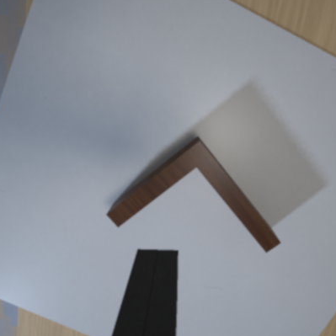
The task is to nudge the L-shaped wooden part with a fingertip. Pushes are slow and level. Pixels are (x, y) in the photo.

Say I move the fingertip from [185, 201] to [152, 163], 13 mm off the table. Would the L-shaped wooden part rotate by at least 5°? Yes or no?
Yes
